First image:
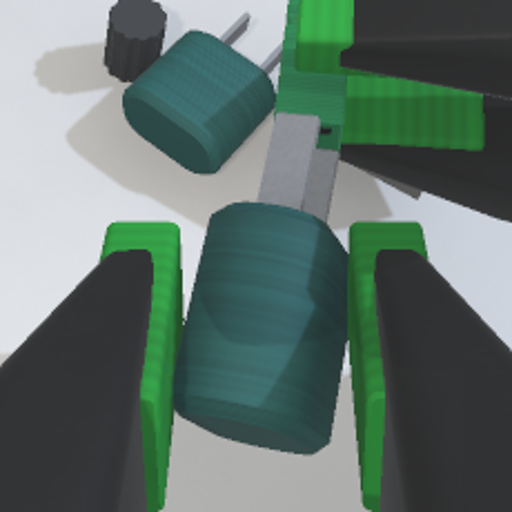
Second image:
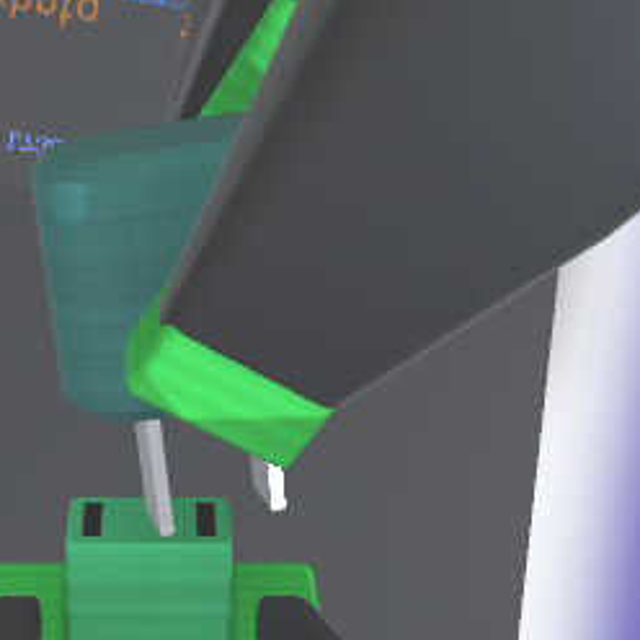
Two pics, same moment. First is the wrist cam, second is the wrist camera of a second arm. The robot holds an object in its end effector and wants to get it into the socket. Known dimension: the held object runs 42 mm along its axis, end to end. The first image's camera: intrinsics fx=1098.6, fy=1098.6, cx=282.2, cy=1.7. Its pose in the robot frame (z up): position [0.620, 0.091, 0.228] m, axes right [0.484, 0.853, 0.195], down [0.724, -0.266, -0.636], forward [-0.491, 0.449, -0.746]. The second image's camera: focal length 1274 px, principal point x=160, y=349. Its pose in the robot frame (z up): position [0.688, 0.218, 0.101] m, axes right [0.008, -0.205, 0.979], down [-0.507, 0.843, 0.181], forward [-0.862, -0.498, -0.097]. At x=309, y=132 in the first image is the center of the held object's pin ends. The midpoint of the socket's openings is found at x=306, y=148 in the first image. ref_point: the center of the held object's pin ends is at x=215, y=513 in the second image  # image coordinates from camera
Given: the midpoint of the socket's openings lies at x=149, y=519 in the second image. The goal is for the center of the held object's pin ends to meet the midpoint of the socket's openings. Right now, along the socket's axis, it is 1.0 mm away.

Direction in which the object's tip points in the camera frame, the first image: [0.20, -0.87, 0.45]
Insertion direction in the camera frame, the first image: [0.10, -0.82, 0.56]
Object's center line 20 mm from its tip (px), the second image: x=195, y=343
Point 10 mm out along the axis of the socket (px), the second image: x=148, y=440
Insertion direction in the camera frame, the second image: [0.00, 0.91, 0.42]
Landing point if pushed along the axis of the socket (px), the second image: x=215, y=521
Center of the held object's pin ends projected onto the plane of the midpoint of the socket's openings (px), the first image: x=309, y=126

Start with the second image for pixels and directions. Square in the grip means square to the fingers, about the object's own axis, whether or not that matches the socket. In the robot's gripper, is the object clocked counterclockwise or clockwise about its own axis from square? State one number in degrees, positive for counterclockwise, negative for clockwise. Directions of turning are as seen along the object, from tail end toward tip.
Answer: 15

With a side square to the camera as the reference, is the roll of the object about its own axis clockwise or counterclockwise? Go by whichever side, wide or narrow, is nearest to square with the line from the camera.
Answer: Counterclockwise

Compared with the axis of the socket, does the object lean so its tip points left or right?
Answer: Right

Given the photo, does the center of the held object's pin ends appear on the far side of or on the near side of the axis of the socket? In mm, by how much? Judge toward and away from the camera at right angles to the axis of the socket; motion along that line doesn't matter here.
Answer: 0.1 mm to the near side

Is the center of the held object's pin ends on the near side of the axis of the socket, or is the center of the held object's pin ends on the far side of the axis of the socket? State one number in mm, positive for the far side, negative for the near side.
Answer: -0.1

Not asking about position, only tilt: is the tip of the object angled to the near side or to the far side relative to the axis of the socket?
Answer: Near side

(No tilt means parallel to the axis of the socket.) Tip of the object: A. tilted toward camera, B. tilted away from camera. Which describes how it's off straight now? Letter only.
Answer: A

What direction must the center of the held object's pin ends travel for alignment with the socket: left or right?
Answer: Left

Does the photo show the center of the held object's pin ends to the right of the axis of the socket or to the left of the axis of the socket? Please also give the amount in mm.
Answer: 7.4 mm right

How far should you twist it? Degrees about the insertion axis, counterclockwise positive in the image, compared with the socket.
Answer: -15

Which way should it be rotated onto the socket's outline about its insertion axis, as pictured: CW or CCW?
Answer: CW

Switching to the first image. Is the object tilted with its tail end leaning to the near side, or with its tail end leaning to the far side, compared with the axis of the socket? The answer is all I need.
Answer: Far side

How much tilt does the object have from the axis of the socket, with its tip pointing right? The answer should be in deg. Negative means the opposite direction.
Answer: 5

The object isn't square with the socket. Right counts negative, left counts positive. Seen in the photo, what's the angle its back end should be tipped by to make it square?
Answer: -5°
